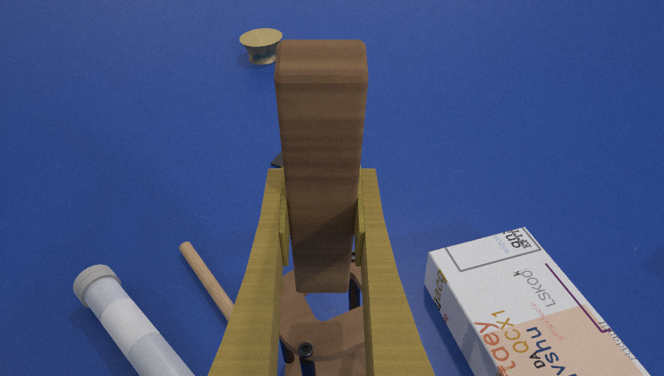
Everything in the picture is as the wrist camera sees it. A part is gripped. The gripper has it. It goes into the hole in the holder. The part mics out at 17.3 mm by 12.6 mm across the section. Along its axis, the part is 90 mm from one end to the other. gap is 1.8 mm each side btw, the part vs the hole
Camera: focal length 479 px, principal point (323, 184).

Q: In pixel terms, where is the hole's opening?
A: (335, 295)
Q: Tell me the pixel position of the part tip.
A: (322, 276)
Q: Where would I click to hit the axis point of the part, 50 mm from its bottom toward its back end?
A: (321, 186)
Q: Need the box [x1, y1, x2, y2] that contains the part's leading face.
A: [298, 262, 345, 291]
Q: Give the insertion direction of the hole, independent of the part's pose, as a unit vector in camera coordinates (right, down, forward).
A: [0.06, 0.75, 0.65]
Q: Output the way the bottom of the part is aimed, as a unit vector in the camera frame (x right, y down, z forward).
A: [0.00, 0.61, 0.79]
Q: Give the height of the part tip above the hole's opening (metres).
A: 0.0165 m
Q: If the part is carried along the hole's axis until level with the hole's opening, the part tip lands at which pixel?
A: (324, 305)
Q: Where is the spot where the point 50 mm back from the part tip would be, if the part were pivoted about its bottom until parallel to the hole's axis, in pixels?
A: (311, 159)
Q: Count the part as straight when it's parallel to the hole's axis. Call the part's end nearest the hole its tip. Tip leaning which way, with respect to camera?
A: Away from the camera.
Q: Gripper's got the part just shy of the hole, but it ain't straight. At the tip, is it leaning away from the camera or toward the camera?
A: Away
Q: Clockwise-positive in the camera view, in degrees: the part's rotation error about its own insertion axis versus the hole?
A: 25°
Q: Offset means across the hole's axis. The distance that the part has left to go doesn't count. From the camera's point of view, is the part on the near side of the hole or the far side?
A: The near side.
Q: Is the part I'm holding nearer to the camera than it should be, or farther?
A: It's nearer than it should be.
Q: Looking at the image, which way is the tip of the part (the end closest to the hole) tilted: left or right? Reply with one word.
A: left
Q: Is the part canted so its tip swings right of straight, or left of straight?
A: Left
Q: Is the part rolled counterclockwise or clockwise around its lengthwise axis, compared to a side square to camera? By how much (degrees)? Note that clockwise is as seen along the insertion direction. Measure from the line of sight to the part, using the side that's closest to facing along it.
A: 0 degrees
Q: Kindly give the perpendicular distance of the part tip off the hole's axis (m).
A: 0.0059 m
